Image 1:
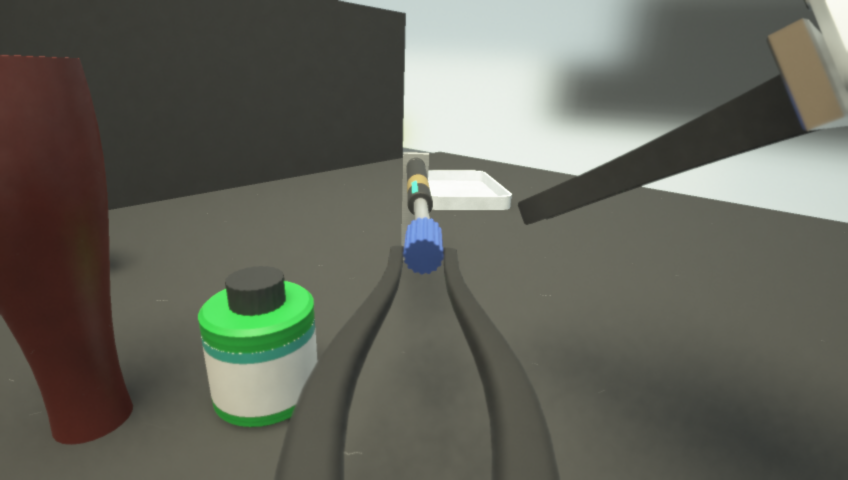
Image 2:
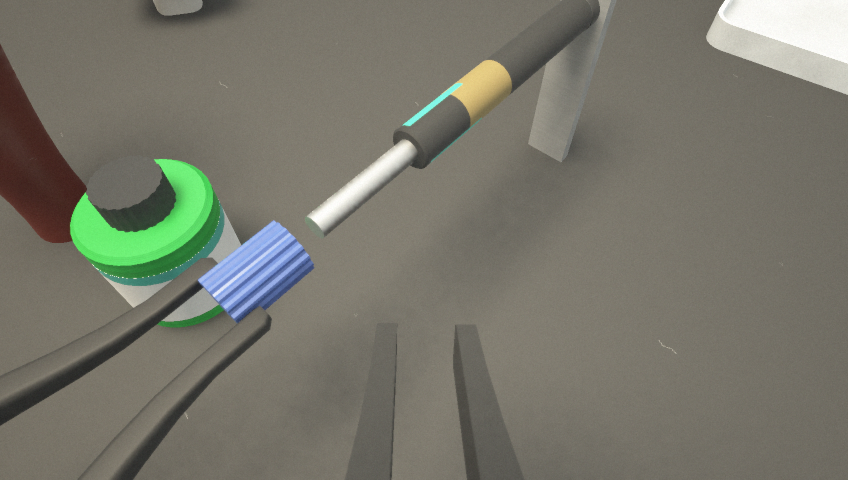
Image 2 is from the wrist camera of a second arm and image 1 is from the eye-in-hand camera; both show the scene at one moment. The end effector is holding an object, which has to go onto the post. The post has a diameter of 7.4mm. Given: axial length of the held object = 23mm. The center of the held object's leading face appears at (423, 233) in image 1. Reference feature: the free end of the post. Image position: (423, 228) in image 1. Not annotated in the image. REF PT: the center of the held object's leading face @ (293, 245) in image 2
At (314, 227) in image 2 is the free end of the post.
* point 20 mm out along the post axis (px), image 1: (425, 243)
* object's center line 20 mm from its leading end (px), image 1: (423, 253)
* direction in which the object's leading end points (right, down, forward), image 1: [0.01, -0.42, 0.91]
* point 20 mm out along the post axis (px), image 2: (255, 276)
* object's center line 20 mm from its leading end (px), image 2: (230, 296)
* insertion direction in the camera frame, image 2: [0.65, -0.62, 0.44]
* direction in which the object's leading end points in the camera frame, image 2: [0.68, -0.64, 0.36]
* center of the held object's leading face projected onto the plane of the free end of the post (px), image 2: (314, 227)
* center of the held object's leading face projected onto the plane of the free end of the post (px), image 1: (423, 228)
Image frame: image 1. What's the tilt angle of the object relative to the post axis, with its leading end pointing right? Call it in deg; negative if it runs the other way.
3
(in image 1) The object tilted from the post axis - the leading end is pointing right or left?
right
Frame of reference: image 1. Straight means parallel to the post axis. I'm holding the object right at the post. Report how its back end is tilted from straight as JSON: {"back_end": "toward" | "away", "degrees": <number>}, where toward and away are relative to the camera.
{"back_end": "away", "degrees": 3}
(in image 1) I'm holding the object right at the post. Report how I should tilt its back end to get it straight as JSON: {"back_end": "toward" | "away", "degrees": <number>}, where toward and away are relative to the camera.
{"back_end": "toward", "degrees": 3}
